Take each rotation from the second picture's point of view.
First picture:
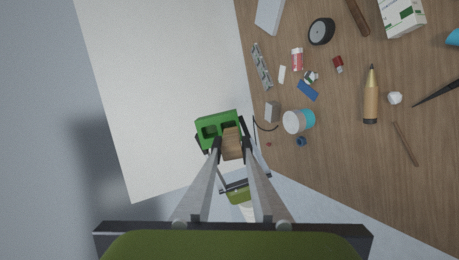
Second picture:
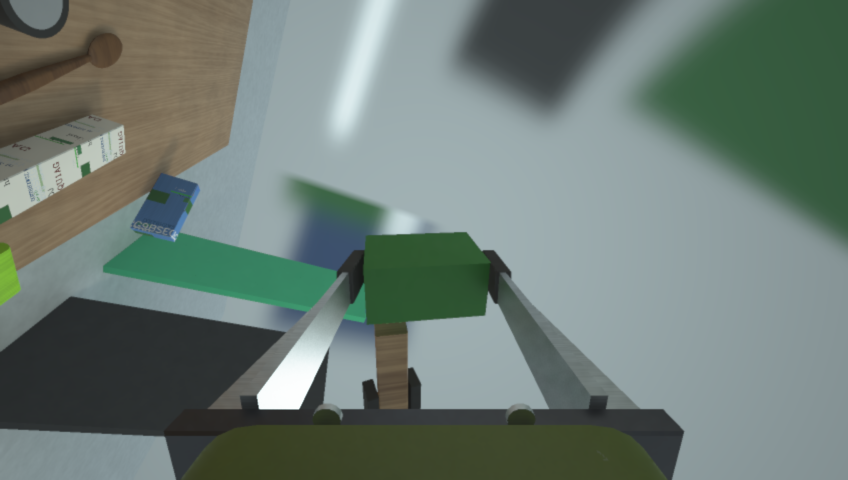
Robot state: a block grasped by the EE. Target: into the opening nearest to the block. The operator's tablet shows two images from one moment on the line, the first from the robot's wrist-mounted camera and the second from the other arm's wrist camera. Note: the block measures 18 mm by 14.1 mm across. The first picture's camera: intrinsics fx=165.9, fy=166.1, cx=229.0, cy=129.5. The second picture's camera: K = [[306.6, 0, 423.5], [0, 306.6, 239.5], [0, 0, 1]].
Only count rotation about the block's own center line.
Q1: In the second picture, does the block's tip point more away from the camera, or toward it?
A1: toward
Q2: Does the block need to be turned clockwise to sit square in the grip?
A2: no
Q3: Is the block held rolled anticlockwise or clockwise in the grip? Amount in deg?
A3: 12° clockwise
